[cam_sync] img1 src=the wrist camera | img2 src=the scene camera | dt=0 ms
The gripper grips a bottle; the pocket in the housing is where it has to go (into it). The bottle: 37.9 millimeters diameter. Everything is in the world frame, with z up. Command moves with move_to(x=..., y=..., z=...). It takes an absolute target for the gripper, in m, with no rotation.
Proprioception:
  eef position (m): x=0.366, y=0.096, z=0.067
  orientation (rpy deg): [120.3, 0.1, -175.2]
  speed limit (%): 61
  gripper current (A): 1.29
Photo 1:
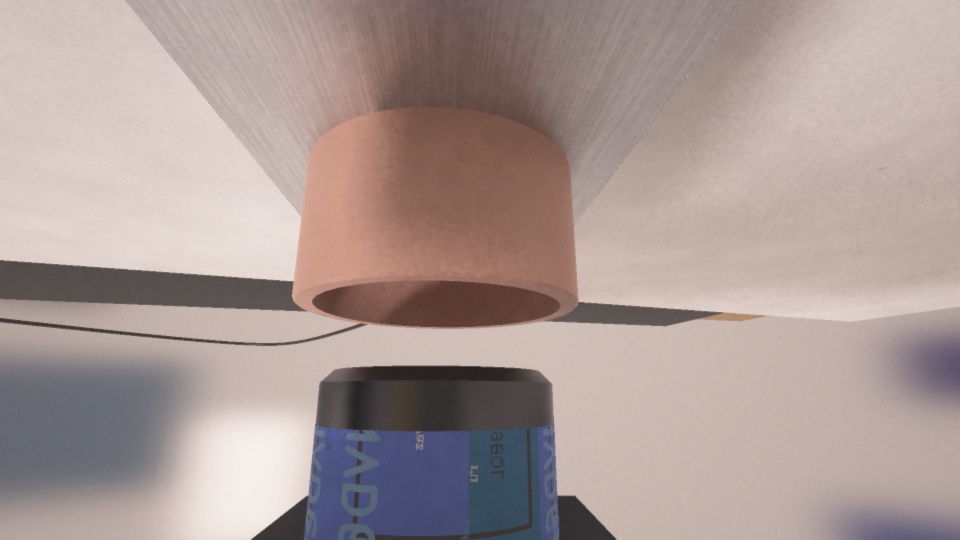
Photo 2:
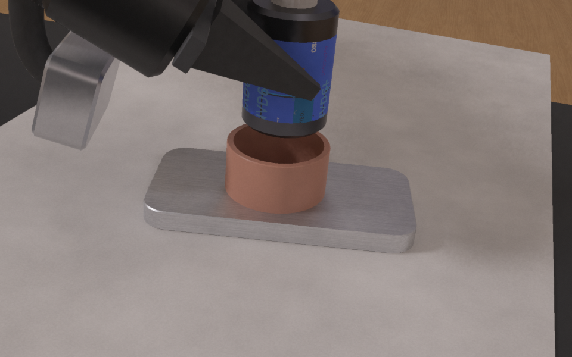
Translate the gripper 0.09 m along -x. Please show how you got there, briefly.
Now at x=0.366, y=0.096, z=0.067
Move by x=-0.090, y=0.000, z=0.000
x: 0.366 - 0.090 = 0.276
y: 0.096 + 0.000 = 0.096
z: 0.067 + 0.000 = 0.067
Answer: move_to(x=0.276, y=0.096, z=0.067)

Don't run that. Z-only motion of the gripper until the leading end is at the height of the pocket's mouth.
move_to(x=0.366, y=0.096, z=0.057)
